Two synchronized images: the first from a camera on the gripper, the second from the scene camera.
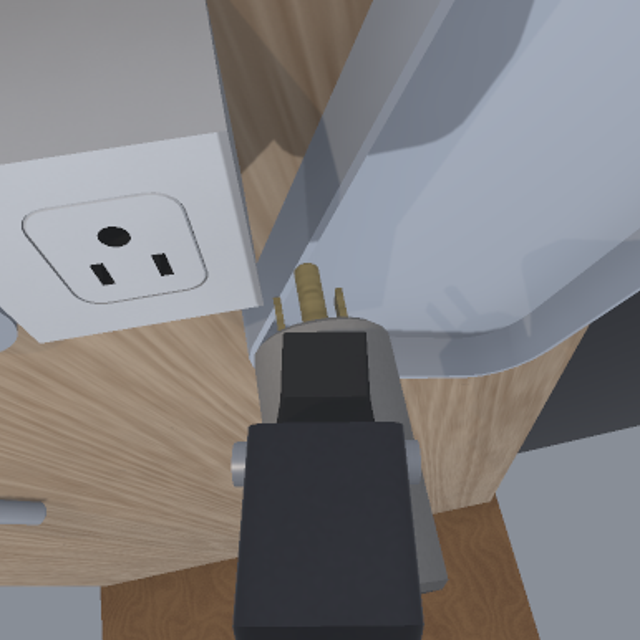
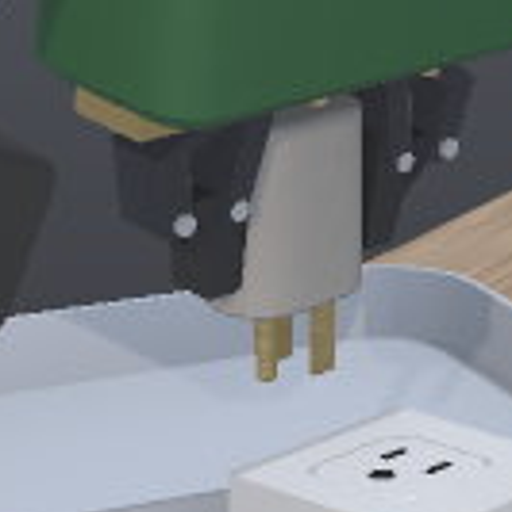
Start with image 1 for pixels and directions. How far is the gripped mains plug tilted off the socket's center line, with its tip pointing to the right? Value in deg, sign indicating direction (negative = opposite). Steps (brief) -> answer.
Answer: Tip at (306, 285)
10 mm back along its center line: (314, 329)
If it were straight, that would be at (316, 329)
The difference has a component of 1.1 px to the left
At about 5.09 px/mm, that's 1.1 / 5.09 = 0.2 mm
Its rear end leans asin(0.2 / 10) = 1° that way, so its tip points to the right
Final answer: 1
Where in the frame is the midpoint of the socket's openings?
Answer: (124, 255)
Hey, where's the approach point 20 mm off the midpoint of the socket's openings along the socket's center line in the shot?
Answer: (130, 341)
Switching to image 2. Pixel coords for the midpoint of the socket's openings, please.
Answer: (400, 467)
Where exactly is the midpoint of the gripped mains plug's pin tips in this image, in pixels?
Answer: (285, 372)
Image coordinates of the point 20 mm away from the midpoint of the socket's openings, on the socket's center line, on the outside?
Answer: (399, 379)
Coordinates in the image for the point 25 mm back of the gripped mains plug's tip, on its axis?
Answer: (283, 264)
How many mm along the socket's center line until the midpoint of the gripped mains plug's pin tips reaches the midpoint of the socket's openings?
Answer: 13.4 mm
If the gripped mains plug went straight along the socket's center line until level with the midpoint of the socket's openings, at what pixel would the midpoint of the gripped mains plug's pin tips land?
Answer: (287, 428)
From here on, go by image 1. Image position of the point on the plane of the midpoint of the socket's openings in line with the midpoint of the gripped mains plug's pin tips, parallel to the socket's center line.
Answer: (295, 232)
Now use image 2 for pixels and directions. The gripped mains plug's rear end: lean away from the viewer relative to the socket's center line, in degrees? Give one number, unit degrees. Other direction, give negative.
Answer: -1
